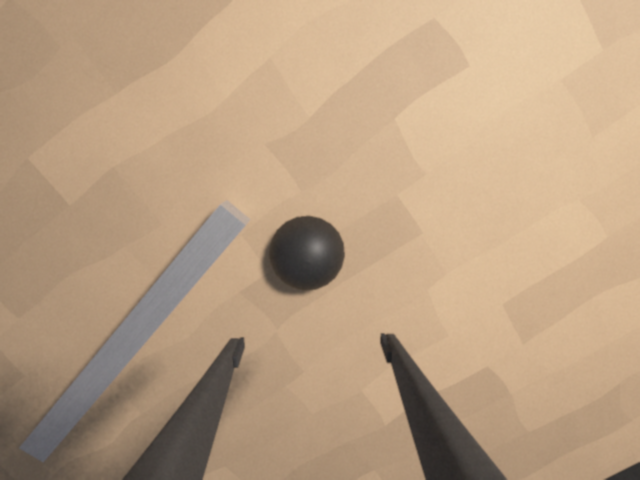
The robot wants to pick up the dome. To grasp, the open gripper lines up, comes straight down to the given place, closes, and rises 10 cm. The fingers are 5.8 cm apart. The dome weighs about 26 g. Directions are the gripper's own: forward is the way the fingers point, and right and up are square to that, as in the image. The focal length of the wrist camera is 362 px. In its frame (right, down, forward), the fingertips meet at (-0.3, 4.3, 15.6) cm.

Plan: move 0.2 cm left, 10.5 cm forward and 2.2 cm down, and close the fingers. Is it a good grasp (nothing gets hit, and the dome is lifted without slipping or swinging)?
No.

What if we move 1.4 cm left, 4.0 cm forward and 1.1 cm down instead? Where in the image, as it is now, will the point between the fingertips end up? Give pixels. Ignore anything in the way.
(287, 320)

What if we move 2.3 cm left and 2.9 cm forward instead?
(267, 311)

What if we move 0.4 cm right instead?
(322, 339)

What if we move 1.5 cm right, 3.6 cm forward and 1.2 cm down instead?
(342, 323)

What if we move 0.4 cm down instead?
(312, 347)

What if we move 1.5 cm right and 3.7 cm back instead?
(357, 396)

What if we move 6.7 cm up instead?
(307, 183)

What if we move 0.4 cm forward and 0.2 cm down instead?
(312, 340)
